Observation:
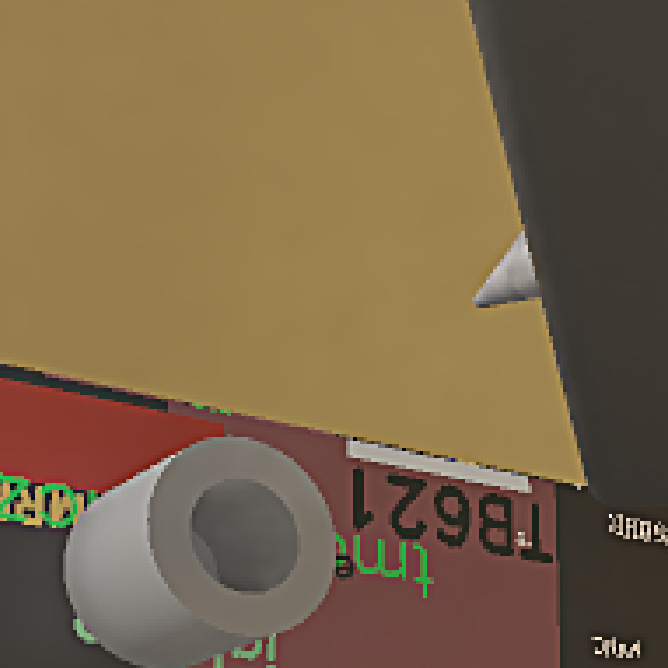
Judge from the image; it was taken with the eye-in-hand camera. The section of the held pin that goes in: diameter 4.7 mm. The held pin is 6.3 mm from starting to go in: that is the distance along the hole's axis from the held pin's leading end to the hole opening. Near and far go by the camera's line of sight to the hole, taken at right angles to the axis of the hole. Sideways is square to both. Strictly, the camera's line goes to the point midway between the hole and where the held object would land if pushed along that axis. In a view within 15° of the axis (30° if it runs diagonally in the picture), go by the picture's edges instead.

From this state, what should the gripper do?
Tilt the held pin's tail end 3 degrees down in the image and 7 degrees closer to the camera, pivoting on its tip. Move the held pin 5.4 mm down in the image and 16.4 mm closer to the camera. Then slide it straight in.
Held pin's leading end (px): (478, 302)
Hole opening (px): (245, 535)
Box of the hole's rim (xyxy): [190, 478, 298, 593]
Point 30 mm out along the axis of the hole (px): (606, 369)
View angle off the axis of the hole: 31 degrees
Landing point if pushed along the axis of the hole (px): (415, 336)
